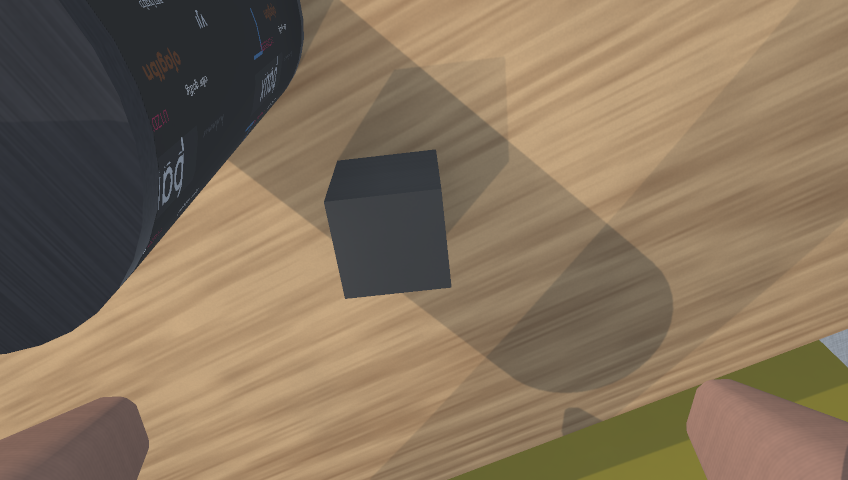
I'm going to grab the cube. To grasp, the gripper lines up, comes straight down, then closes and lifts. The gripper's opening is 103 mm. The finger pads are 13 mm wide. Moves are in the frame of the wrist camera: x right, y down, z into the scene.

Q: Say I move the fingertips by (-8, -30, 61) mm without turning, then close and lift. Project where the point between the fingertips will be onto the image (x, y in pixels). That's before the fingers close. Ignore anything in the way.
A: (394, 248)

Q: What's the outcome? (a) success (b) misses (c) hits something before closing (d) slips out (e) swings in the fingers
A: b
